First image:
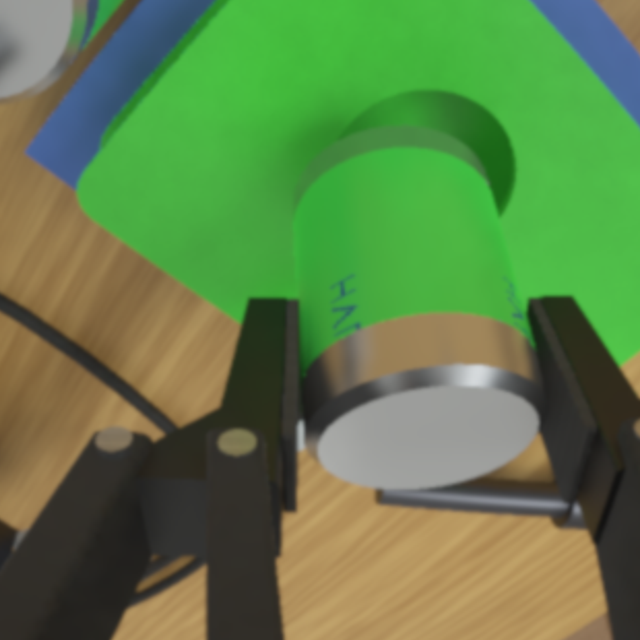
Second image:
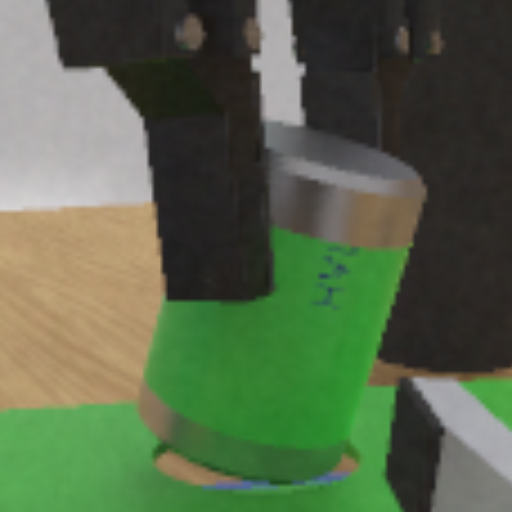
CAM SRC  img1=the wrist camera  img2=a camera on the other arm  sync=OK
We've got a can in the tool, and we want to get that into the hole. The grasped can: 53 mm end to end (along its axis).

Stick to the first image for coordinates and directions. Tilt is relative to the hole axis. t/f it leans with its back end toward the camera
false

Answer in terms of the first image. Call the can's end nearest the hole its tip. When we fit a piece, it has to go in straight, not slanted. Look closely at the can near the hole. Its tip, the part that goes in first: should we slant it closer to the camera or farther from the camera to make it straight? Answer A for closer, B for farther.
B

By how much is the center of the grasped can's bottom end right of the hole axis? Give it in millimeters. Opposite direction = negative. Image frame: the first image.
-7.1
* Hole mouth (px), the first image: (423, 179)
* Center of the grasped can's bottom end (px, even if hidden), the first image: (389, 194)
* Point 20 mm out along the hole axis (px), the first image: (438, 231)
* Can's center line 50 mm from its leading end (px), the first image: (426, 424)
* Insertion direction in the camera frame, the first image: [-0.01, -0.54, 0.84]
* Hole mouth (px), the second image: (256, 455)
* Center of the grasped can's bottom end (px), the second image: (237, 436)
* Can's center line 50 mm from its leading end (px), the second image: (314, 165)
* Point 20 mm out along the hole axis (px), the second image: (258, 348)
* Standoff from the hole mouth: 5.6 mm
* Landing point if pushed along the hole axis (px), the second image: (236, 466)
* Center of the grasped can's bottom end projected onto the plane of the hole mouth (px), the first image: (386, 180)
